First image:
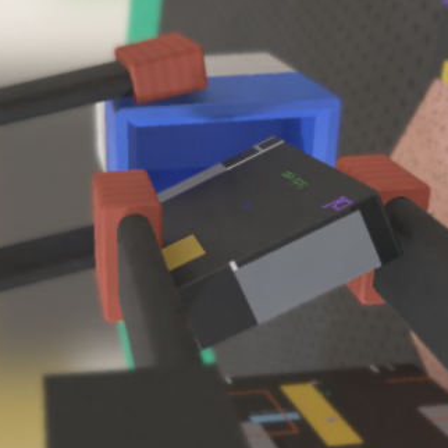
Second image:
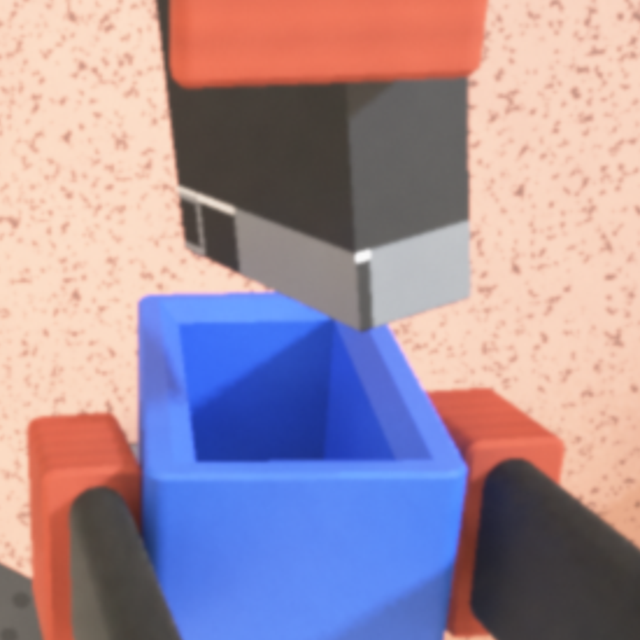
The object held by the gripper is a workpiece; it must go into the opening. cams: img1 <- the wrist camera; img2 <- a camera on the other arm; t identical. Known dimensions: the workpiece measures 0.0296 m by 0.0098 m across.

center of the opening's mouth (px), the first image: x=227, y=163
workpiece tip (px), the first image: x=212, y=194
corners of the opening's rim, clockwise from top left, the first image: x=137, y=129, x=319, y=118, x=313, y=196, x=138, y=207
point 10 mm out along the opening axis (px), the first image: x=240, y=180
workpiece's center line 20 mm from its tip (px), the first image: x=239, y=222
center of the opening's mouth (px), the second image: x=275, y=367
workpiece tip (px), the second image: x=312, y=272
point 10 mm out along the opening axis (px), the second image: x=280, y=264
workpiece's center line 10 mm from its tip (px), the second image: x=304, y=156
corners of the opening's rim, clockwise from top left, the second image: x=178, y=305, x=335, y=302, x=403, y=449, x=197, y=451
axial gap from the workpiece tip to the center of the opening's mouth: 11.0 mm
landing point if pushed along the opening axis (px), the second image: x=304, y=390
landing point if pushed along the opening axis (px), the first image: x=199, y=175

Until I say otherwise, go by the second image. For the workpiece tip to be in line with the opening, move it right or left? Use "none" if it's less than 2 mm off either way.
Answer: left

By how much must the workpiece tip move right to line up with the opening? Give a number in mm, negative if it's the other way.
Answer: -2.8

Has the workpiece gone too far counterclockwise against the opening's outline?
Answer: Yes

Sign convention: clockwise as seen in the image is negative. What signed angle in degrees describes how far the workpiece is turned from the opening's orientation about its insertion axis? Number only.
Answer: 24

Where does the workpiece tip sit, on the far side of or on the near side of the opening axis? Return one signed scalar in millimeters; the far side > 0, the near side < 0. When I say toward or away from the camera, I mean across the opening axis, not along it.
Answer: -5.3

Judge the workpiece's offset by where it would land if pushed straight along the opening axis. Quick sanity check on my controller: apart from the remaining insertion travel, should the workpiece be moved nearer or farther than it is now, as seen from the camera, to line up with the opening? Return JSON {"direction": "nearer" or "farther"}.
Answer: {"direction": "farther"}

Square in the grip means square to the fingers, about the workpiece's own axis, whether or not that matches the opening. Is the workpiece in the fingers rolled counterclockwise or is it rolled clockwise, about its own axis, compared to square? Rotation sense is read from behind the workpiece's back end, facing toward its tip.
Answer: counterclockwise

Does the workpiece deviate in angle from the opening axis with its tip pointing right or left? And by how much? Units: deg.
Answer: 7° right

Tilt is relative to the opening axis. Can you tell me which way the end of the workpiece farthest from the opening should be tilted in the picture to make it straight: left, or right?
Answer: Right

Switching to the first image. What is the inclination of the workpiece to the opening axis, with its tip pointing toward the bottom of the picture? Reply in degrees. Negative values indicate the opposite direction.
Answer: 7

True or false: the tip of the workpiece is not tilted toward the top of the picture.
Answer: True
